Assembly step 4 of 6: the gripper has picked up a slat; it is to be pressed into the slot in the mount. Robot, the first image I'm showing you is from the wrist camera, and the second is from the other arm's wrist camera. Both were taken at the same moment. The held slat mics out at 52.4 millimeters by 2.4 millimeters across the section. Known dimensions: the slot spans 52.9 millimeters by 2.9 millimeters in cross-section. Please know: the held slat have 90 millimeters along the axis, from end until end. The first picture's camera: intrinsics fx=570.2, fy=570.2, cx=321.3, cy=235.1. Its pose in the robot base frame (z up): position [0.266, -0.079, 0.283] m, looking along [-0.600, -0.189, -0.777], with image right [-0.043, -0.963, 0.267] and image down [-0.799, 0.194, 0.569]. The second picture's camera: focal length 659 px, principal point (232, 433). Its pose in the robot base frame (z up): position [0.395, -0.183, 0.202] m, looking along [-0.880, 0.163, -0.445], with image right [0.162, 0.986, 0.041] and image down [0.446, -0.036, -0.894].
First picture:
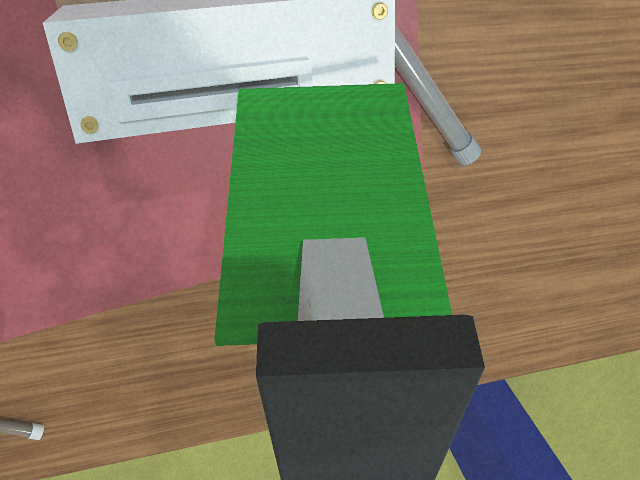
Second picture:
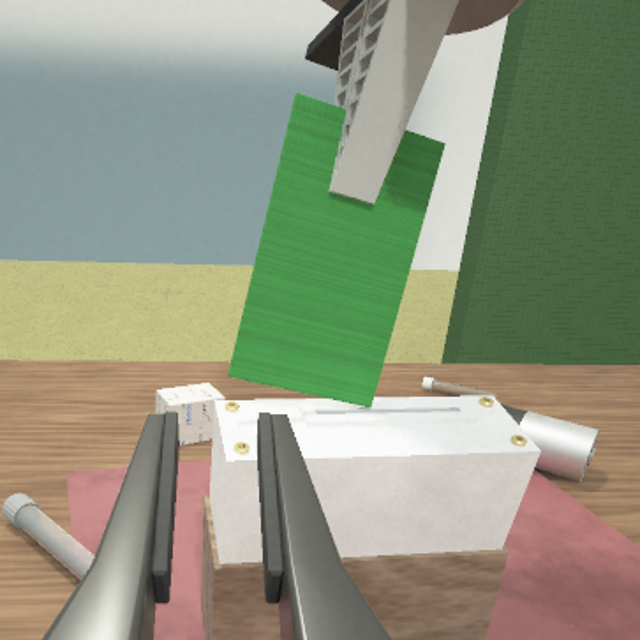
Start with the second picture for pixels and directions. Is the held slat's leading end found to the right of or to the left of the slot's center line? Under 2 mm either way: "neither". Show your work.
Leading end at (301, 392), slot at (389, 410)
Gap along the axis ≈ 6.7 mm
Pushed straight in, it lands at (298, 409)
Its miss has a component of 89.1 px to the left
Scale that way ≈ 2.89 px/mm
Offset = 89.1 / 2.89 = 30.8 mm
So: Left
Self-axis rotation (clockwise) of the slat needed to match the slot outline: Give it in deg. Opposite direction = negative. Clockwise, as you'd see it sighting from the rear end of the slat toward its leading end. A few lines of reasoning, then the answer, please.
Across its leading end, its midline runs from (228, 376) to (369, 407)
Matched to the slot, that would run from (227, 376) to (370, 407)
So it's rolled about 1° anticlockwise
So: 1
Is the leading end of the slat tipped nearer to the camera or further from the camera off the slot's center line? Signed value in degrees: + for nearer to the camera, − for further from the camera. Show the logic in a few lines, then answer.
If it were straight, the slat would be seen about 60° from end-on
It's seen about 85° from end-on
Its rear end leans 85 - 60 = 25° further from the camera, so its leading end points nearer to the camera
So: 25
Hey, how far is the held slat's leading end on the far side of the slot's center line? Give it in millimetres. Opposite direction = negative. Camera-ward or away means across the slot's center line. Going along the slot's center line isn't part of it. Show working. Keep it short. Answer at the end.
The second picture: leading end at (301, 392), slot at (389, 410)
The first picture: leading end at (321, 88), slot at (216, 90)
Let g be the gap along the axis, d the offset away from the second picture's camera, and s the offset to the right in the second picture
s ≈ -30.9 mm
In the second picture it looks -0.3 mm out along the axis: 0.86 g + 0.51 d + 0.04 s = -0.3
In the first picture it looks 12.1 mm out along the axis: 0.25 g + 0.77 d - 0.58 s = 12.1
Solving: g = 6.9 mm, d = -9.8 mm
So: -9.8
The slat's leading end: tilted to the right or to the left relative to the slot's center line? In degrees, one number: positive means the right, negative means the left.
-5
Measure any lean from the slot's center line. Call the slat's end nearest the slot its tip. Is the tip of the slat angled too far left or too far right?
Too far left
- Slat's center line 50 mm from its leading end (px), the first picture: (327, 204)
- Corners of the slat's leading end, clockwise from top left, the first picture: (238, 88), (403, 82), (403, 88), (239, 94)
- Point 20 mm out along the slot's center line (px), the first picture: (224, 106)
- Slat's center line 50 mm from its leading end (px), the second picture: (339, 245)
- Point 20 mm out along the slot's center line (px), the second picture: (400, 359)
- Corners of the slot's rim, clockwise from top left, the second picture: (315, 409), (458, 406), (461, 410), (317, 413)
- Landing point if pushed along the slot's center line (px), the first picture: (316, 83)
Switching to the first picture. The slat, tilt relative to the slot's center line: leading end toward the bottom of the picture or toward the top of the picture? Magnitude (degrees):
Up, 23 deg
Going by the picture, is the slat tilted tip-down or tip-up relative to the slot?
tip-up
